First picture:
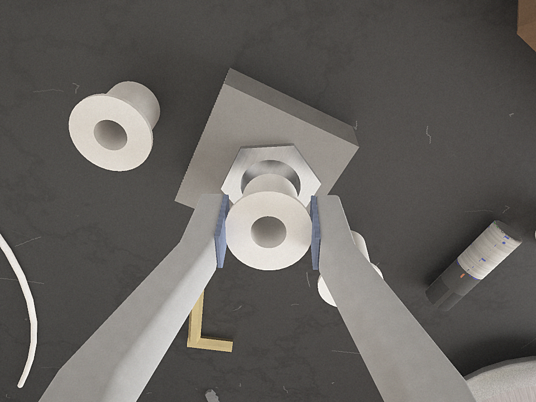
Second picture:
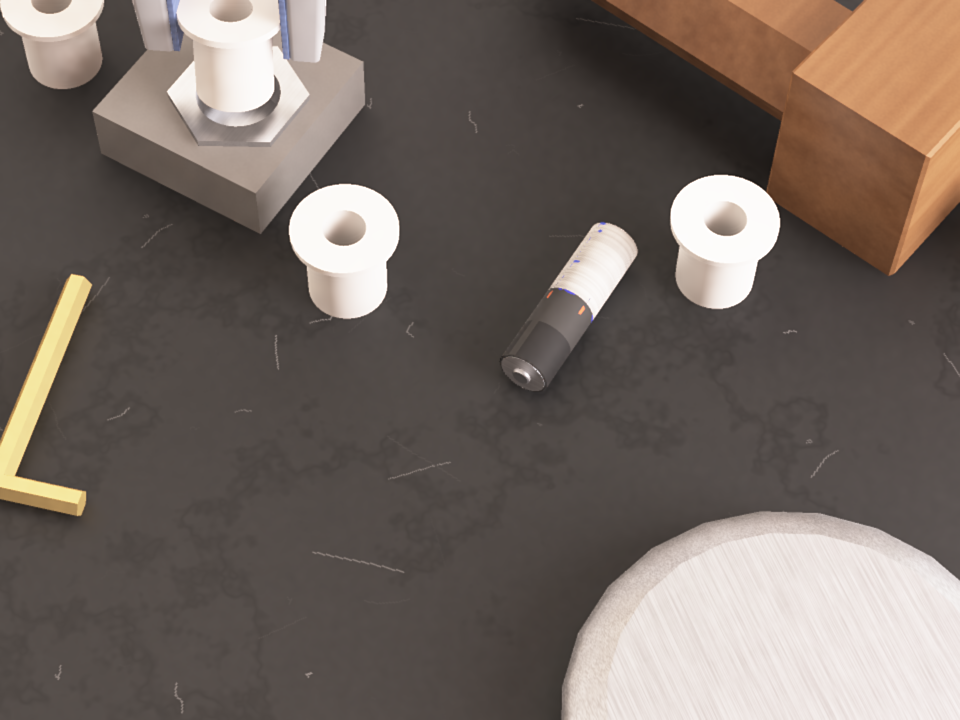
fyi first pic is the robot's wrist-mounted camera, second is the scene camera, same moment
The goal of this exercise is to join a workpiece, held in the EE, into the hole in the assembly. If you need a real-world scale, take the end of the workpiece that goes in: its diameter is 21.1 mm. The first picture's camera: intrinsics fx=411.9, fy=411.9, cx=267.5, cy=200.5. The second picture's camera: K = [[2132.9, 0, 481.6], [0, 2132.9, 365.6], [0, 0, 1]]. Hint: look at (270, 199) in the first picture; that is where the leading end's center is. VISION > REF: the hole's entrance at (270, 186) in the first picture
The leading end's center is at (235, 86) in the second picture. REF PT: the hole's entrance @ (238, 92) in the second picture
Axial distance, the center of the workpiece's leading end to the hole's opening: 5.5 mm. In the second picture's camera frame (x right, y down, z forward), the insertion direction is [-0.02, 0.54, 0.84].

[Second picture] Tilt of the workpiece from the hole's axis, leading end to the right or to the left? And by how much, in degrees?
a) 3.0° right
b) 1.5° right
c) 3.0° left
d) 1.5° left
c
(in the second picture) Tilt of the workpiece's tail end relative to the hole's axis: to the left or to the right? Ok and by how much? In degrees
3.0° right
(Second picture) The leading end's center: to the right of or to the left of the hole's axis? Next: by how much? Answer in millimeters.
0.6 mm left
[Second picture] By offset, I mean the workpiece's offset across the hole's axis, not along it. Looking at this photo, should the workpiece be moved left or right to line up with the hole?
It should be moved right.
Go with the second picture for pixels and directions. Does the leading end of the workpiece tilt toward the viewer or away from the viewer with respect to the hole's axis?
Toward
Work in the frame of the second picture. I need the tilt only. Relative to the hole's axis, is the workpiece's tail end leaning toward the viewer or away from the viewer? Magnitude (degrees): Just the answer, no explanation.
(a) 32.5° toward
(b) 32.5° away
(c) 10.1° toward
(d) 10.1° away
d
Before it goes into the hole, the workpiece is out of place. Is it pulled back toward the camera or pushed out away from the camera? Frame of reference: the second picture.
Pulled back
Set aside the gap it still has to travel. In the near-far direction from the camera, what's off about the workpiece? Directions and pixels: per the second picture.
It's too near the camera.
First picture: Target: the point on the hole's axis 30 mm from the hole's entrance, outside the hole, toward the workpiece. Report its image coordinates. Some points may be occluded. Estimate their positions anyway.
(267, 234)
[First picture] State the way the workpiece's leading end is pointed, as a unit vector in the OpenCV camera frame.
[0.02, -0.40, 0.92]
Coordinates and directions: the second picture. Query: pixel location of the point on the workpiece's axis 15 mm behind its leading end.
(232, 43)
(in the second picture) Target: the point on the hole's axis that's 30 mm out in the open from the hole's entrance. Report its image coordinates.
(229, 19)
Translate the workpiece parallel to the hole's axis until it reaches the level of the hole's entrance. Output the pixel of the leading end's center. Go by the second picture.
(236, 100)
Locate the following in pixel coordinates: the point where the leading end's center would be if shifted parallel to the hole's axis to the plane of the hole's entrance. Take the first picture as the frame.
(270, 192)
